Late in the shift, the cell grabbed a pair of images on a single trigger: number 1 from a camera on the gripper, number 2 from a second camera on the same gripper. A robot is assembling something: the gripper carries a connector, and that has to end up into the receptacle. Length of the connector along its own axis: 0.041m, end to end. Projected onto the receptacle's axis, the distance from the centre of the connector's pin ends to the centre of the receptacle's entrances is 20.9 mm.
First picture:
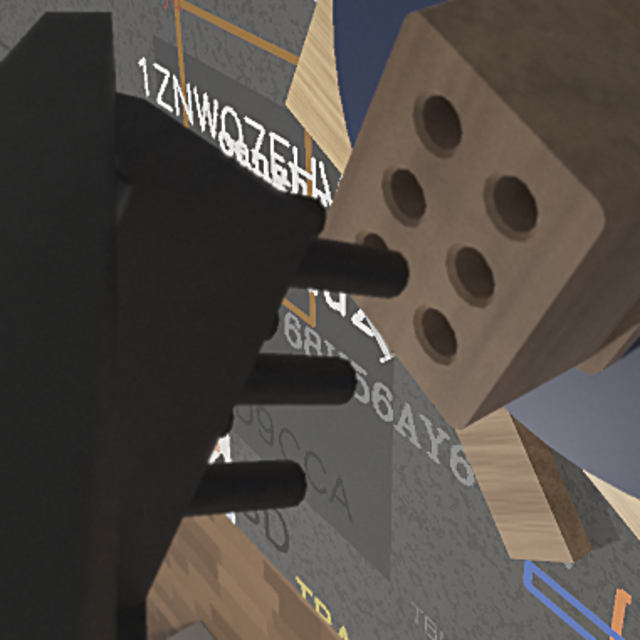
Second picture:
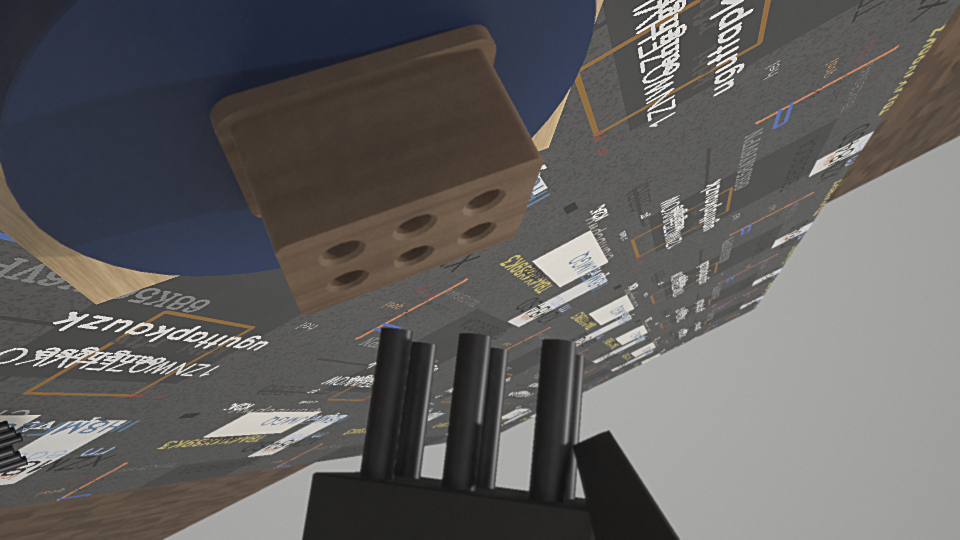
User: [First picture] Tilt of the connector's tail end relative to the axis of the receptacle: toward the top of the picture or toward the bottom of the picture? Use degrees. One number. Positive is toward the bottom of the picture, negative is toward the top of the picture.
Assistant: -18

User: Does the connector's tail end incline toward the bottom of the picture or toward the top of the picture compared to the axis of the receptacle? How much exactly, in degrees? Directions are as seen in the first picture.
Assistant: 18° up

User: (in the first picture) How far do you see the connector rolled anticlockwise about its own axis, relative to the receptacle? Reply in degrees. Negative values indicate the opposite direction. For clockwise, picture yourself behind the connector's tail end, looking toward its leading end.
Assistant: +21

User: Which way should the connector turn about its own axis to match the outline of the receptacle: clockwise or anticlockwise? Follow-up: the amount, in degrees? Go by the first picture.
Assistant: 21° clockwise

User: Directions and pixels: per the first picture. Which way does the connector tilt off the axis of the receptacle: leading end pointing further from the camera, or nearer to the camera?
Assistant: Further
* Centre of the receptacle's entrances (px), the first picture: (436, 234)
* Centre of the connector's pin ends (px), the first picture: (299, 349)
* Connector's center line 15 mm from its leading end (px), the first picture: (193, 343)
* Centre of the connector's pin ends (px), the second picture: (485, 343)
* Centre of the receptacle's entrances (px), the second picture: (414, 242)
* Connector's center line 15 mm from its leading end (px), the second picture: (474, 445)
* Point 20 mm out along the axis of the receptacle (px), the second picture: (463, 351)
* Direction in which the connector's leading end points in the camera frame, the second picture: [0.11, -0.96, 0.25]
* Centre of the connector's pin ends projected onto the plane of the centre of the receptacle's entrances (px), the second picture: (431, 226)
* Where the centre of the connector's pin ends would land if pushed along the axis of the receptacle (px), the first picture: (451, 277)
